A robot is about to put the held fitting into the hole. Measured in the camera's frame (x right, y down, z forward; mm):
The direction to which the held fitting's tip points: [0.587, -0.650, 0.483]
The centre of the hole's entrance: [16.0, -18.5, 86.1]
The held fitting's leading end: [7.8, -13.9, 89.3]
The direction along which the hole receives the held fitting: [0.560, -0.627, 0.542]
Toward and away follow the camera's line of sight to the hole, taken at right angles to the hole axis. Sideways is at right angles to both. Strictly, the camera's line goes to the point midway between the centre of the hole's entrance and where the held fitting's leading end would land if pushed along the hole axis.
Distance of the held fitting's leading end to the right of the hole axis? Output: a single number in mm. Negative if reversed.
-3
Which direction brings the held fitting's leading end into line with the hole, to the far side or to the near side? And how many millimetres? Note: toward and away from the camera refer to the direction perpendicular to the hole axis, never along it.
Near side, 8 mm
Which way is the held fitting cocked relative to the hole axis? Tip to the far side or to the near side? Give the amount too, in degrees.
Near side, 4°
